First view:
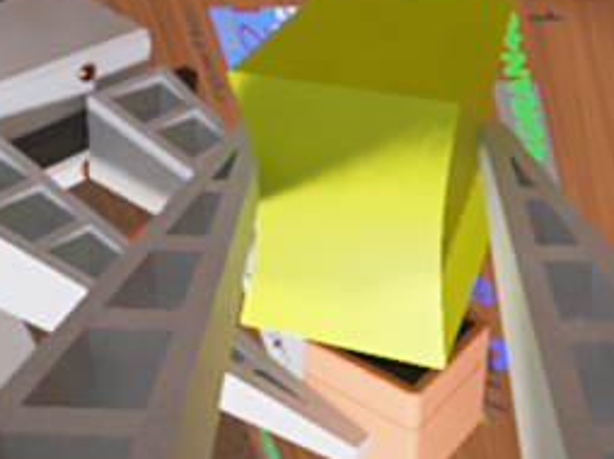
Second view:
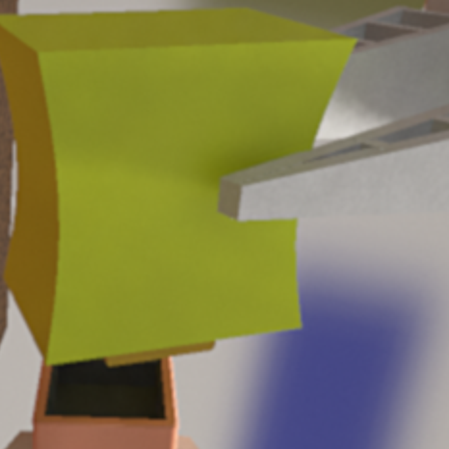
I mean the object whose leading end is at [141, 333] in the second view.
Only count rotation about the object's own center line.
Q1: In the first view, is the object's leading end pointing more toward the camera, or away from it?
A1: Away
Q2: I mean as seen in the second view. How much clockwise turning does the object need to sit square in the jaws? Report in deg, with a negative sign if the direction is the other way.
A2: -16
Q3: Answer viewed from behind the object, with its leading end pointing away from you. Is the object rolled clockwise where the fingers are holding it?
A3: Yes
